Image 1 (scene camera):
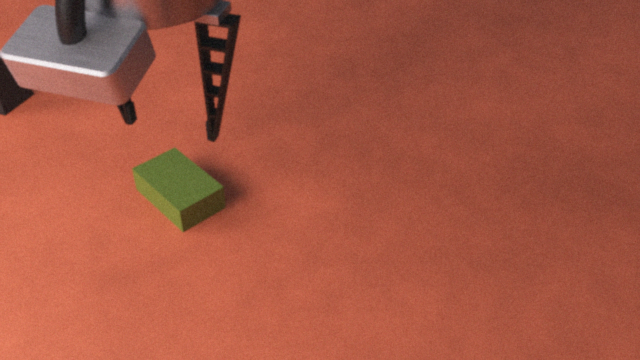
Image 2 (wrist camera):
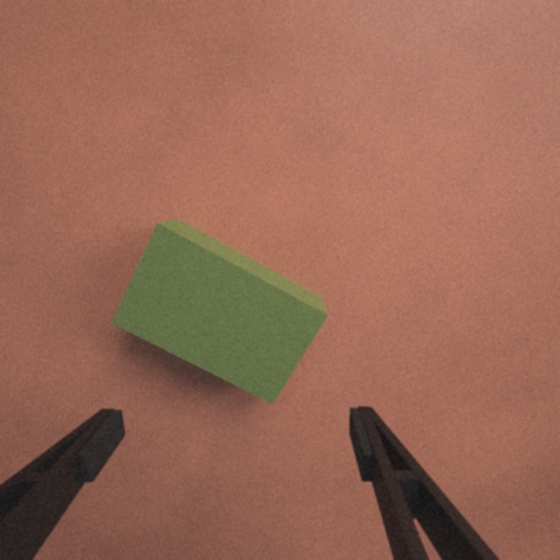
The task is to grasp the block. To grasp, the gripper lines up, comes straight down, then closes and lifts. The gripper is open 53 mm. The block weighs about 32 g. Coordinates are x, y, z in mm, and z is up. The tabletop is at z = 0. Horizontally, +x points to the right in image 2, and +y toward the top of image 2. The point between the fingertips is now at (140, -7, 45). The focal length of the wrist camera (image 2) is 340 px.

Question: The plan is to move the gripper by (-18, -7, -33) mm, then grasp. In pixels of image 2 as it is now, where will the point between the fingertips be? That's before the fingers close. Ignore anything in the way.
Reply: (198, 376)

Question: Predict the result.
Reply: A finger hits the block on the way in.
